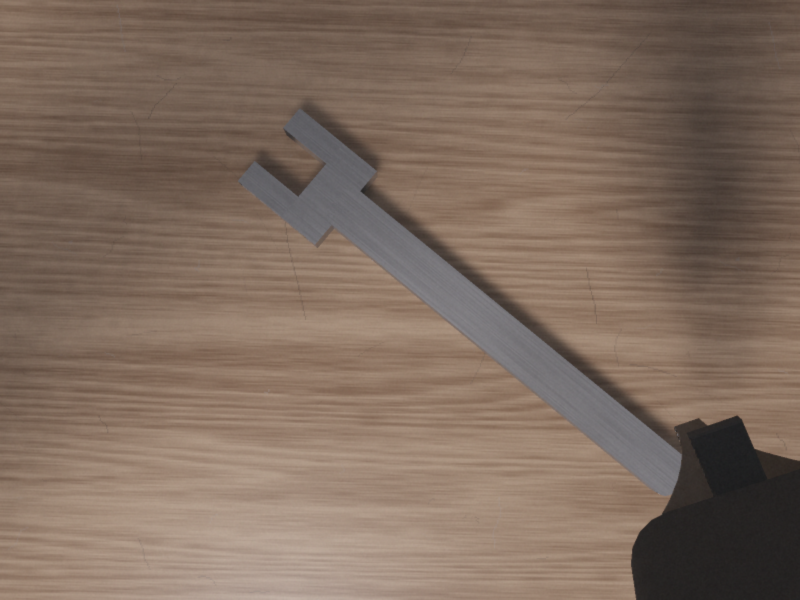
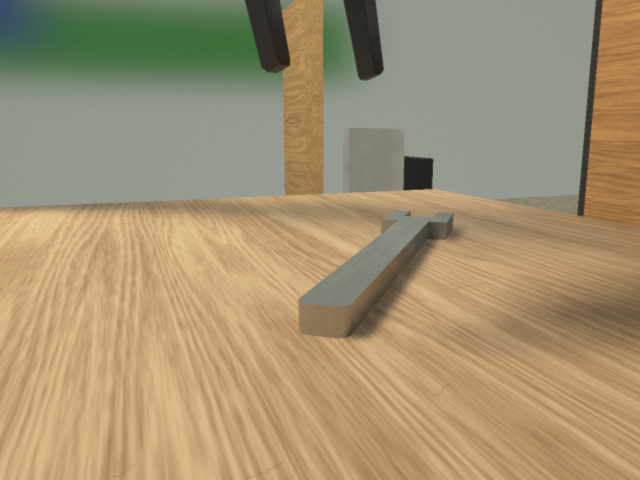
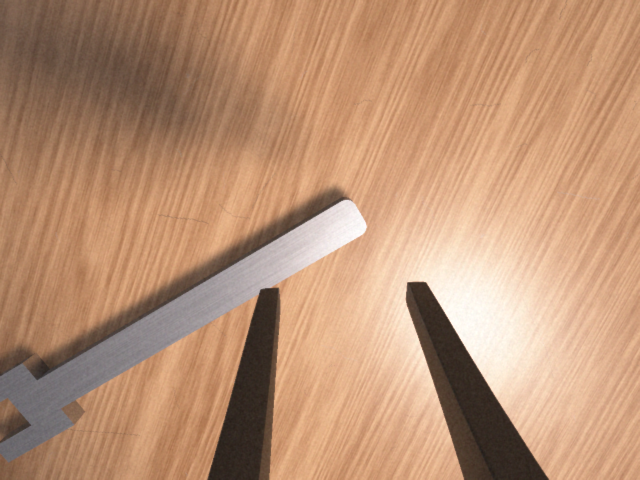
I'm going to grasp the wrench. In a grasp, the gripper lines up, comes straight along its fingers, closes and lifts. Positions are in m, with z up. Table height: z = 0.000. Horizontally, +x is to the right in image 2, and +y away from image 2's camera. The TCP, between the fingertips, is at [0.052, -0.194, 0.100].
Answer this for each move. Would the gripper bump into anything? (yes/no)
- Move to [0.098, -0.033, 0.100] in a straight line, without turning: no
